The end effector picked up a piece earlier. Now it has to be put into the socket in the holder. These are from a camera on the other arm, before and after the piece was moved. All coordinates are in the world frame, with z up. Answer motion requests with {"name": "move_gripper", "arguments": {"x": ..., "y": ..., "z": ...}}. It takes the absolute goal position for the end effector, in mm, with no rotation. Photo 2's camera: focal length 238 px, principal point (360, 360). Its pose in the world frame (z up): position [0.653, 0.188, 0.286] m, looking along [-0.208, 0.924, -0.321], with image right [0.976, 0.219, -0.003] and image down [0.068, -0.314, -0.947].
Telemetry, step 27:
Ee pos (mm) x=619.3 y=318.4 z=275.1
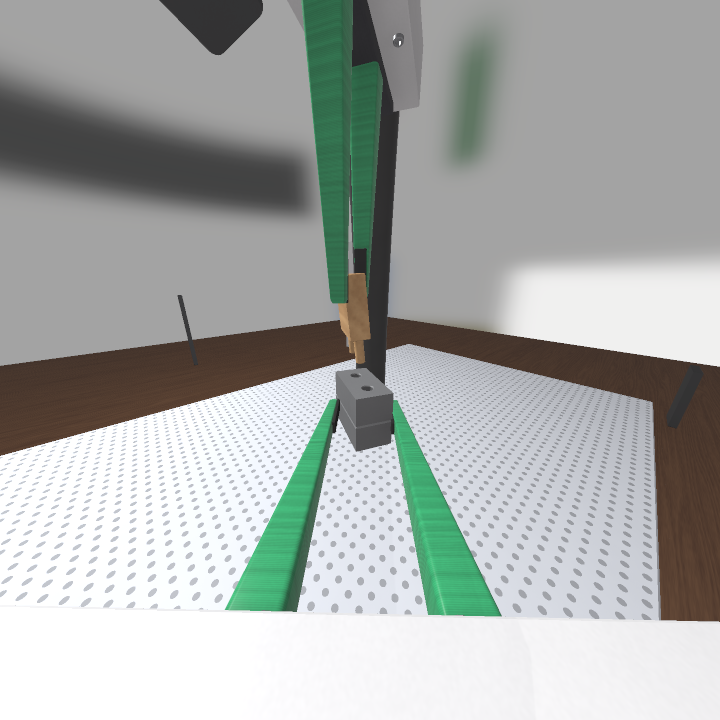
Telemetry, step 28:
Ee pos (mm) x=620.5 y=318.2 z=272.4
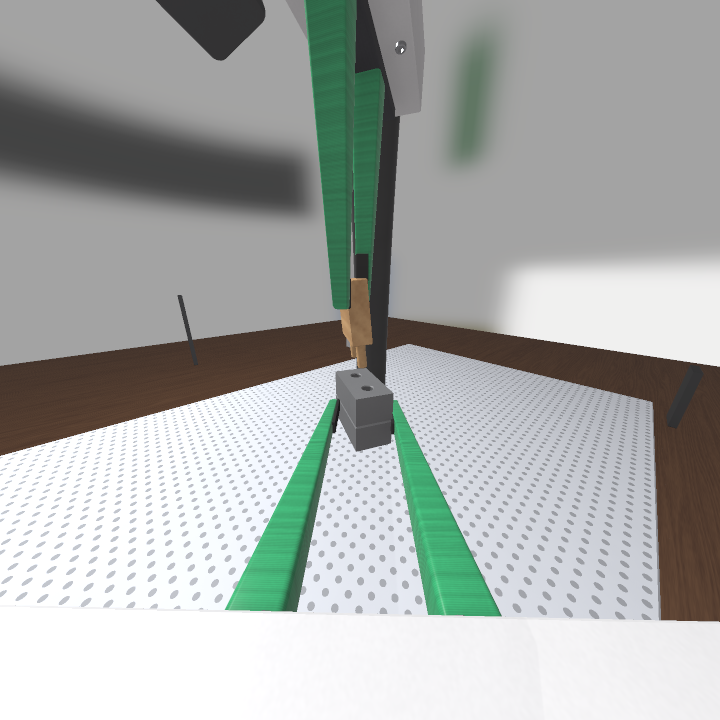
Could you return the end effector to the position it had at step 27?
{"name": "move_gripper", "arguments": {"x": 619.3, "y": 318.4, "z": 275.1}}
